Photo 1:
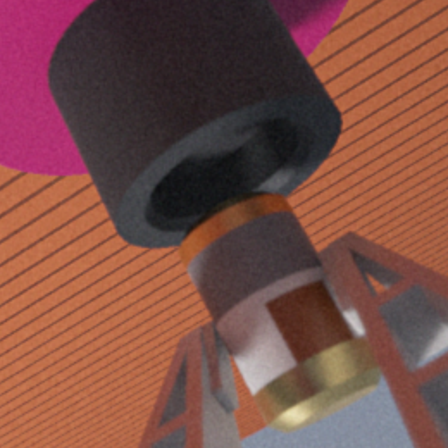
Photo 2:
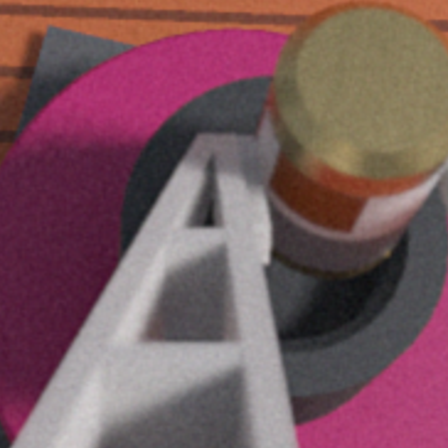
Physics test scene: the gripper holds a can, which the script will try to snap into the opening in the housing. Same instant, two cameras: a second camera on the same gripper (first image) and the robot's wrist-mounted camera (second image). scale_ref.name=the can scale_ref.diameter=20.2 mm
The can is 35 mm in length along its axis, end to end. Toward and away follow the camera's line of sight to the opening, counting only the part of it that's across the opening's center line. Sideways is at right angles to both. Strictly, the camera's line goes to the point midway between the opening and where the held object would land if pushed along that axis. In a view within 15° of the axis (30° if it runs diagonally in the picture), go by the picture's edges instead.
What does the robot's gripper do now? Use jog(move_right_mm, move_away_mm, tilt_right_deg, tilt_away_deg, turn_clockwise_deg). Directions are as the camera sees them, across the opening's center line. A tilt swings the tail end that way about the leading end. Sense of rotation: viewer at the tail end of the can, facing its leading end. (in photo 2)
jog(-2.7, -3.0, 2, -4, 0)

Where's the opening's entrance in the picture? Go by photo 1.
(229, 178)

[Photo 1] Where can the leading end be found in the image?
(227, 217)

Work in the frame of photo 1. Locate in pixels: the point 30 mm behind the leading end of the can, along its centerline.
(314, 377)

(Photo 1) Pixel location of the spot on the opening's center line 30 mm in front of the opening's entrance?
(315, 333)

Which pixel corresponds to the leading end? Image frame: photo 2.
(321, 205)

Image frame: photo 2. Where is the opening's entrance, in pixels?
(285, 227)

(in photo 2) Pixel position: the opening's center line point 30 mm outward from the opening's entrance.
(322, 150)

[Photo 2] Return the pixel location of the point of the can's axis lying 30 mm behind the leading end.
(366, 101)

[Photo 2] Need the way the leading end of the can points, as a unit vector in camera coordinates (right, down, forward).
[-0.04, 0.46, 0.89]

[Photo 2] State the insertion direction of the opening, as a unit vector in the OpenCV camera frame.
[-0.03, 0.39, 0.92]

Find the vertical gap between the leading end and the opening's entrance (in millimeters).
5 mm

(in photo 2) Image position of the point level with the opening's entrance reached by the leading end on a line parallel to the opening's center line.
(315, 217)

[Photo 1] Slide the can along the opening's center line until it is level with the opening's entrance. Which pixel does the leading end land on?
(213, 192)
